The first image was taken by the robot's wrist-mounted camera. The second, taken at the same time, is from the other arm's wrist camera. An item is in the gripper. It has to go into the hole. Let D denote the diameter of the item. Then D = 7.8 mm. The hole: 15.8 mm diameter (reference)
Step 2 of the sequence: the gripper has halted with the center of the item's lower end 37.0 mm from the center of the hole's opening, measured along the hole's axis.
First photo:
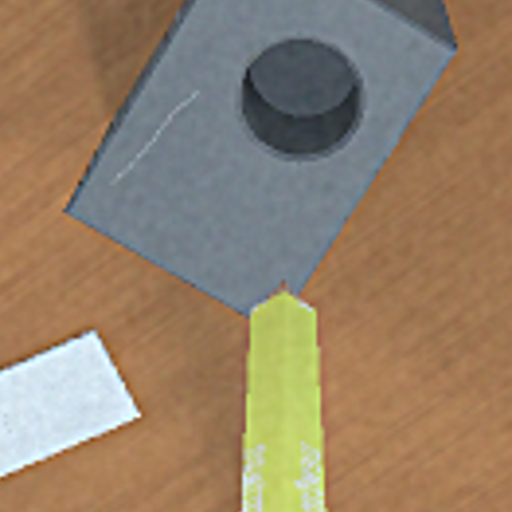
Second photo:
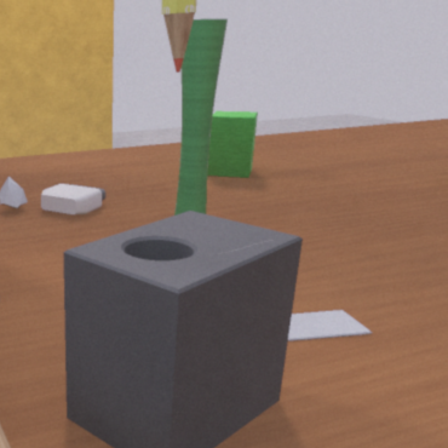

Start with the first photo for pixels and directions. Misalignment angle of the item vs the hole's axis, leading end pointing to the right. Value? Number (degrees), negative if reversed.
-2.2
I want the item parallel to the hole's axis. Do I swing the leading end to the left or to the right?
Right
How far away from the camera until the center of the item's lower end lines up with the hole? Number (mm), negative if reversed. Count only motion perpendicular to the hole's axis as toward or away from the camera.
-12.0
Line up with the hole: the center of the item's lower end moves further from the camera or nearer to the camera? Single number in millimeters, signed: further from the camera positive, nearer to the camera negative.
-12.0
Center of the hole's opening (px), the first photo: (299, 99)
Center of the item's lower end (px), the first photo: (283, 284)
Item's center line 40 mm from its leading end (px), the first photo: (283, 451)
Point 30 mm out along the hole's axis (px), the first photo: (292, 164)
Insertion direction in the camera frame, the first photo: [-0.02, -0.26, 0.97]
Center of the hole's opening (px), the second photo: (158, 247)
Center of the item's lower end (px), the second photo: (177, 72)
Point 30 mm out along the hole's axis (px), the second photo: (165, 111)
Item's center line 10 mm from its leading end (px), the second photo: (178, 23)
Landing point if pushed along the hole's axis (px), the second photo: (169, 232)
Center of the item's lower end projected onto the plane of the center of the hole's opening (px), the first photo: (293, 186)
